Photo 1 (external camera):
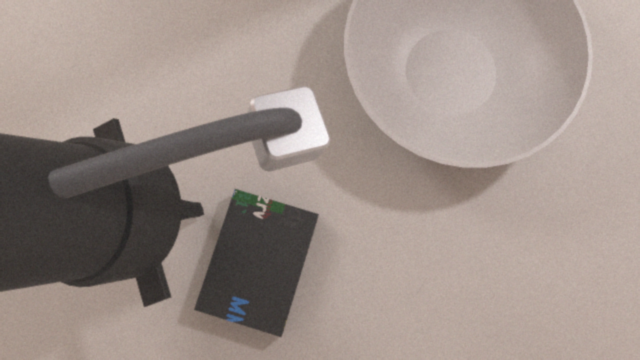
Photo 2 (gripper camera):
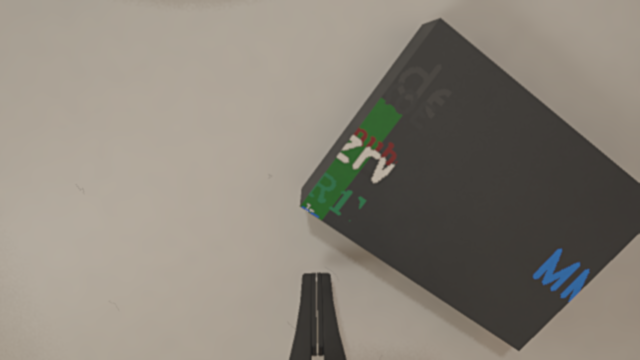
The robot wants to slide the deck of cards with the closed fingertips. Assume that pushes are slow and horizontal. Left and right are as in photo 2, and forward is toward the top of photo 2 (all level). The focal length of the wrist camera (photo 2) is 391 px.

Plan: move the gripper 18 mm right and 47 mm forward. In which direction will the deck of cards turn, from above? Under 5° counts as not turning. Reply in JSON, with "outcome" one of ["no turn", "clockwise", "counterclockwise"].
{"outcome": "clockwise"}

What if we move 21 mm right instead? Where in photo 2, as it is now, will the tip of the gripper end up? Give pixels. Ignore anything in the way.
[375, 276]
